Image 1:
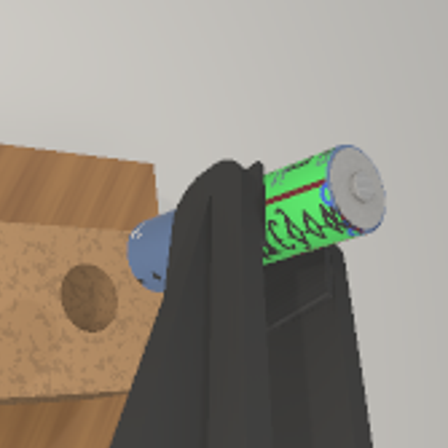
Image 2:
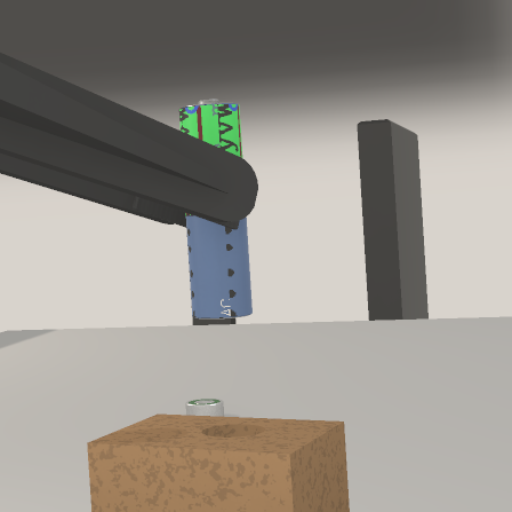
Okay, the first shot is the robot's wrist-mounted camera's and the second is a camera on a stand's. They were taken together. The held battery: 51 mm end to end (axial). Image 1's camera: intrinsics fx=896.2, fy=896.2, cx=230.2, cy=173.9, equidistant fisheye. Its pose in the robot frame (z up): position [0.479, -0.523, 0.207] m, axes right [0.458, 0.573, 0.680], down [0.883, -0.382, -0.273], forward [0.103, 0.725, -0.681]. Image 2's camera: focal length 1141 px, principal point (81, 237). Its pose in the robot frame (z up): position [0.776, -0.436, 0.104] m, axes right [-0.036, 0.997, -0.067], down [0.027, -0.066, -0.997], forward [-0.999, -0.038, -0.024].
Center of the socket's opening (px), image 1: (89, 297)
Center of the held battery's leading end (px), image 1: (155, 256)
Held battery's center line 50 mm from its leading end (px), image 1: (358, 188)
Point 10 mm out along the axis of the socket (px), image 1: (116, 289)
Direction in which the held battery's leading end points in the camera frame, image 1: [-0.68, 0.27, 0.68]
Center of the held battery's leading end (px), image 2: (222, 316)
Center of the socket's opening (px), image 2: (233, 430)
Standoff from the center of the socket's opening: 27 mm
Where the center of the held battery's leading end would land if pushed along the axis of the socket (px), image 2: (229, 427)
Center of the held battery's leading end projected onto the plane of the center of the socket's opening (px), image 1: (78, 282)

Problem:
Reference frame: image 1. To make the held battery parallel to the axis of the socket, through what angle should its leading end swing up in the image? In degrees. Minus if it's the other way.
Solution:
0

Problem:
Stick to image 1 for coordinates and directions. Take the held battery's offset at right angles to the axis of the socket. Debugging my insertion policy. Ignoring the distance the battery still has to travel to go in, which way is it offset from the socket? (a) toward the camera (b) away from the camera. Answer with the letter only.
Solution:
a

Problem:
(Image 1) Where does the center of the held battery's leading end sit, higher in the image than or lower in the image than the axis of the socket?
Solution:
Higher

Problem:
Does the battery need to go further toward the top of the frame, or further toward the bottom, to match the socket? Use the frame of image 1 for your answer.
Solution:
Further toward the bottom

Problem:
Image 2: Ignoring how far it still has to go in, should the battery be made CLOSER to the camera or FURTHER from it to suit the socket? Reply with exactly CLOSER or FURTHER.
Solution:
CLOSER

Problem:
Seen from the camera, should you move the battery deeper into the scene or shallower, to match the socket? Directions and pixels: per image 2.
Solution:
Shallower
